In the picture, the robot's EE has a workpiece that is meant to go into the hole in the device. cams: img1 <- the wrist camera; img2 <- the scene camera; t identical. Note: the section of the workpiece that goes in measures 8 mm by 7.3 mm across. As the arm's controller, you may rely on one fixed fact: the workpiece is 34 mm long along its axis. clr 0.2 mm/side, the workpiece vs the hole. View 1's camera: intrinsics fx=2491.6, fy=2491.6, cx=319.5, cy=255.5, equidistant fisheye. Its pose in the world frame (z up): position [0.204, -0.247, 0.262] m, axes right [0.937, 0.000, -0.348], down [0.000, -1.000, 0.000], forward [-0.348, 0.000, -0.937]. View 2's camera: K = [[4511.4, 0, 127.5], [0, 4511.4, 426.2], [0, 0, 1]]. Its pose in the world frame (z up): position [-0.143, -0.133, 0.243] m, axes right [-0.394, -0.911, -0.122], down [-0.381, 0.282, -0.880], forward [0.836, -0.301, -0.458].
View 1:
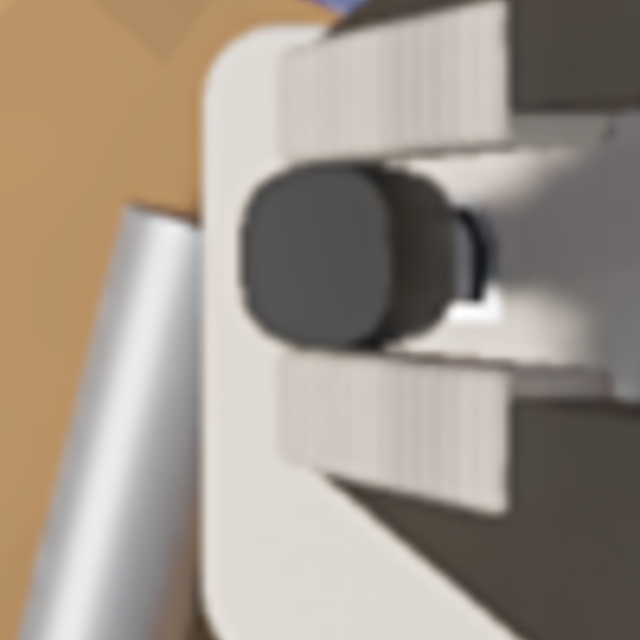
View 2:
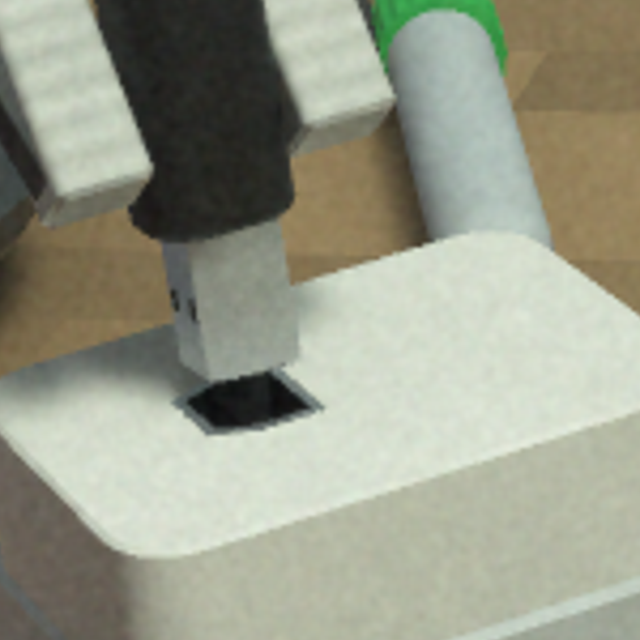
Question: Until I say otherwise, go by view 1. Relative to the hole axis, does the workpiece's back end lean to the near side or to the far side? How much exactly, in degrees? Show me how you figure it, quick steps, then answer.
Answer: If it were straight, the workpiece would be seen about 18° from end-on
It's seen about 11° from end-on
Its back end leans 18 - 11 = 7° to the near side, so its tip points to the far side
Answer: 7° to the near side
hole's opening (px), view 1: [432, 255]
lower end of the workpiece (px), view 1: [418, 253]
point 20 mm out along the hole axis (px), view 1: [342, 254]
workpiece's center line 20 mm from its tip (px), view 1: [361, 255]
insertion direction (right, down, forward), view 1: [0.35, 0.00, 0.94]
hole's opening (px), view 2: [244, 402]
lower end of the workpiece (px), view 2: [238, 362]
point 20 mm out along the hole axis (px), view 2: [215, 168]
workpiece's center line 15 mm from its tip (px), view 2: [207, 178]
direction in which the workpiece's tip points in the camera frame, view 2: [0.16, 0.92, 0.35]
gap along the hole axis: 3.5 mm
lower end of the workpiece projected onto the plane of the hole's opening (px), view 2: [243, 402]
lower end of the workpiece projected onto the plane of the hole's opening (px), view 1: [432, 254]
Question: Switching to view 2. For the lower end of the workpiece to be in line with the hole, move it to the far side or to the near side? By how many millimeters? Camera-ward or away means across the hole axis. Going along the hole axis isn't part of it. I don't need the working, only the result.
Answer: 0.0 mm
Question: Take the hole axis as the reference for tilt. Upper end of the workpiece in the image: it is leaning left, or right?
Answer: left
